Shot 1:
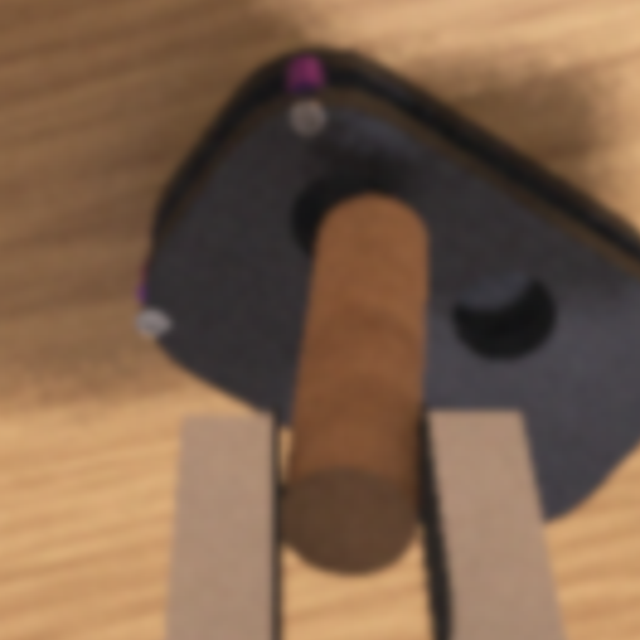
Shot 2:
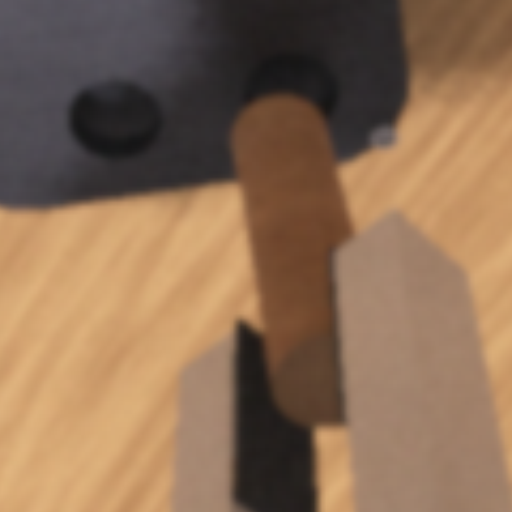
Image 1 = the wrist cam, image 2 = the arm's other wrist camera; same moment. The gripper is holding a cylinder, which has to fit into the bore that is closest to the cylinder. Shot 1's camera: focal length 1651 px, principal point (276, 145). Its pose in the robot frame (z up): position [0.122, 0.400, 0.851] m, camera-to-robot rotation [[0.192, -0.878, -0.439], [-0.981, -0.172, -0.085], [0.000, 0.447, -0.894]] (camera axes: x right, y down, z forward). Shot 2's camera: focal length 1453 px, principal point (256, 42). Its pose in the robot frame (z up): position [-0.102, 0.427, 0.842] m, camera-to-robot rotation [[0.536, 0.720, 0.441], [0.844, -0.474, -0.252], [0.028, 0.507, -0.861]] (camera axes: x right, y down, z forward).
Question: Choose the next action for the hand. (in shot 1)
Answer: Swing the cylinder's back end 6° right, pivoting on its tip. Move the cylinder 3.8 mm left. Then slide it straight in.

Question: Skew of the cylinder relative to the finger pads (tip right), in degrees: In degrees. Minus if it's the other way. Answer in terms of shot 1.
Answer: 6
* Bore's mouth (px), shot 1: (344, 220)
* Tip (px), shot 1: (373, 244)
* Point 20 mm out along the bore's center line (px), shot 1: (349, 294)
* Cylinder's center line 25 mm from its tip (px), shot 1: (363, 344)
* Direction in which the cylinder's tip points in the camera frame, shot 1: [0.10, -0.45, 0.89]
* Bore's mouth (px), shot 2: (291, 93)
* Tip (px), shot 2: (279, 137)
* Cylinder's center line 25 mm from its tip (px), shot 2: (298, 225)
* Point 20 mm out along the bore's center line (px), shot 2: (298, 165)
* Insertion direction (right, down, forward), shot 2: [-0.03, -0.51, 0.86]
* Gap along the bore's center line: 8.0 mm
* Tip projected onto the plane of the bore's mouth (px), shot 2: (277, 109)
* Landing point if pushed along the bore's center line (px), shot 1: (370, 216)

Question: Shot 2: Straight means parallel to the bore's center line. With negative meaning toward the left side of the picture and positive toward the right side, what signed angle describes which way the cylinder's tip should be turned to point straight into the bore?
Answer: +4°

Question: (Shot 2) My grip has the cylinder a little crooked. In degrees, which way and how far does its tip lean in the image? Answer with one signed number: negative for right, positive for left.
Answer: 4°
